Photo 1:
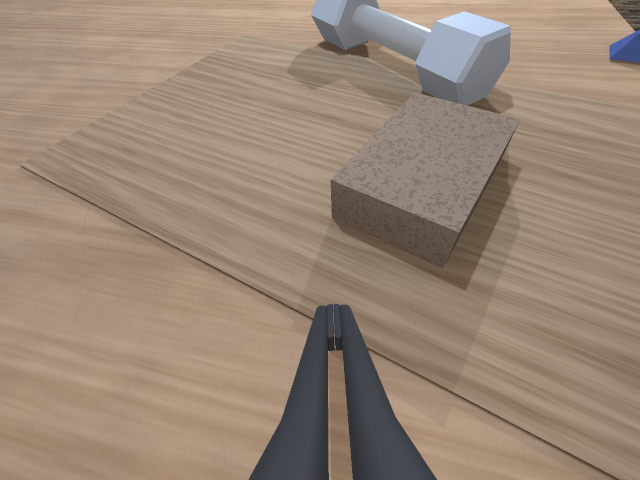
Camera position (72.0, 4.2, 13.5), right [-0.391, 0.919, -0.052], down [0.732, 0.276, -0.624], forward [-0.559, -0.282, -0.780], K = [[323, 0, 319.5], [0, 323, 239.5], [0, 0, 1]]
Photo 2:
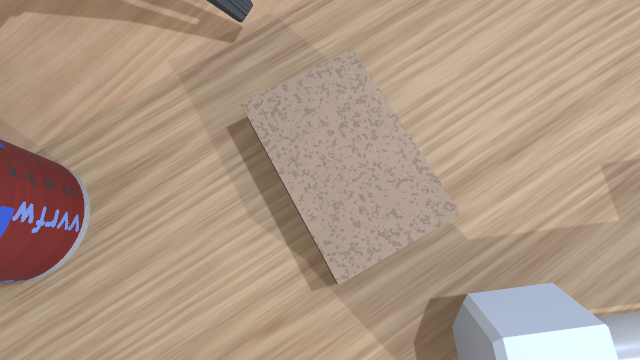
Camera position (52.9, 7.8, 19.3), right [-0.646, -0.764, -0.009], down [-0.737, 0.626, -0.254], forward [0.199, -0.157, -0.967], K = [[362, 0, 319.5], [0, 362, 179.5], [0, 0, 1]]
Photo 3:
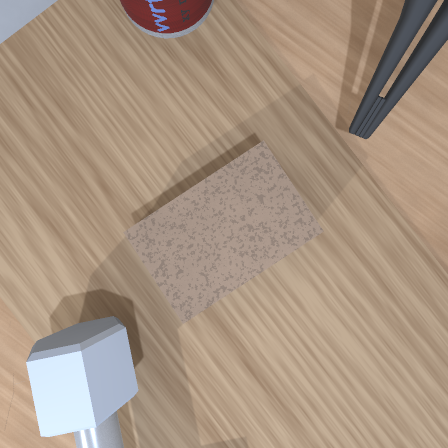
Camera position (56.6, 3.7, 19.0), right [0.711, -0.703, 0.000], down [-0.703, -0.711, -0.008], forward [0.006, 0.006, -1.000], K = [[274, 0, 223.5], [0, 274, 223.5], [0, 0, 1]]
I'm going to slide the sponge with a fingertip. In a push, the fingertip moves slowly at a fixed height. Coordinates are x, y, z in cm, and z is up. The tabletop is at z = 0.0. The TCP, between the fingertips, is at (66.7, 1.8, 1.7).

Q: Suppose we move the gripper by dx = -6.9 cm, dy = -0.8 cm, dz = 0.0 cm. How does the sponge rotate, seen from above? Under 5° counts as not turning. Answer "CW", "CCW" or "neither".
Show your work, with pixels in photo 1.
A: The push goes from (333, 310) to (366, 192).
In photo 1, it goes mostly up.
The center of mass is at (426, 168). Projected to the push's height, it's at (427, 163).
The push's line passes left of the center of mass.
Pushing up, left of the center of mass, turns it clockwise.
Answer: CW

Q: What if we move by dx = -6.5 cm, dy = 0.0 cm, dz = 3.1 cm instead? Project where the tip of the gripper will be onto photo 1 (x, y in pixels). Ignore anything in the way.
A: (387, 149)
